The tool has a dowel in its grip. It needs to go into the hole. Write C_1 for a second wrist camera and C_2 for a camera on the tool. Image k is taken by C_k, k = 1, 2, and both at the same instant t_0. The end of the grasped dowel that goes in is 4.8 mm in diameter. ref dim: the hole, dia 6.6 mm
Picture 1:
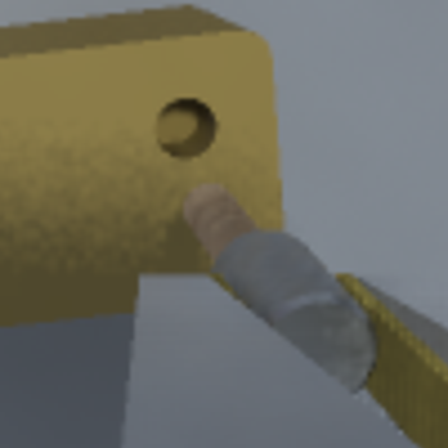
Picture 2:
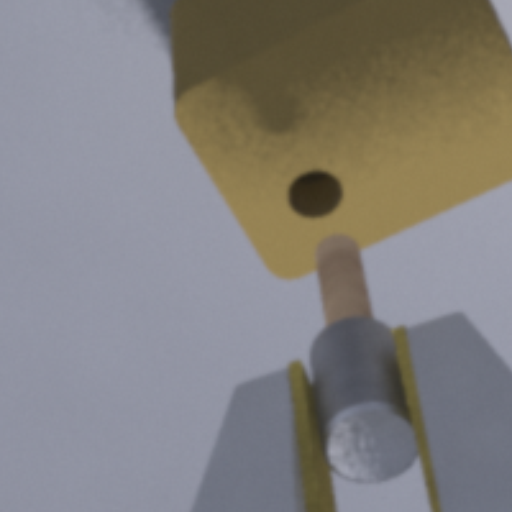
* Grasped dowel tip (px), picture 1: (208, 207)
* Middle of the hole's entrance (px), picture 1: (185, 128)
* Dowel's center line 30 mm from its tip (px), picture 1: (295, 324)
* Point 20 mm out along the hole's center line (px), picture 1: (231, 166)
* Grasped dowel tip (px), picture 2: (337, 252)
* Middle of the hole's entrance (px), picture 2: (315, 194)
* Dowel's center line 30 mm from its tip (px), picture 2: (365, 409)
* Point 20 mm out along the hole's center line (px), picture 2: (332, 287)
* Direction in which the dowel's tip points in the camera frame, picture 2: [0.06, -0.54, 0.84]
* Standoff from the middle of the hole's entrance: 19.8 mm
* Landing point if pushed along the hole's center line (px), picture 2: (319, 162)
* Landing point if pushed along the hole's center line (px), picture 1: (166, 164)
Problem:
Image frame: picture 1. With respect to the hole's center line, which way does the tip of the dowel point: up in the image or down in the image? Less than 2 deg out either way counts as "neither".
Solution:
Up
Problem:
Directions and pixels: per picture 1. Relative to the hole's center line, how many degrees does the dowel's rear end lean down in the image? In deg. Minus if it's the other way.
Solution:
+4
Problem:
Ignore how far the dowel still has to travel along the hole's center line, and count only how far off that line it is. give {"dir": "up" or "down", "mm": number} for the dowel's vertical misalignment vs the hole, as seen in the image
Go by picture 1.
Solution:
{"dir": "down", "mm": 3.9}
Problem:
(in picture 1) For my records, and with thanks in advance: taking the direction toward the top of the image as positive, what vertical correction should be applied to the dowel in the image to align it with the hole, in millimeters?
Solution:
+3.9 mm
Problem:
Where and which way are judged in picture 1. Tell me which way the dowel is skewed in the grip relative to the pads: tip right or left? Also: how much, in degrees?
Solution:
0 deg
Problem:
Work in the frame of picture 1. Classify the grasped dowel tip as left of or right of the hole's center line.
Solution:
Left
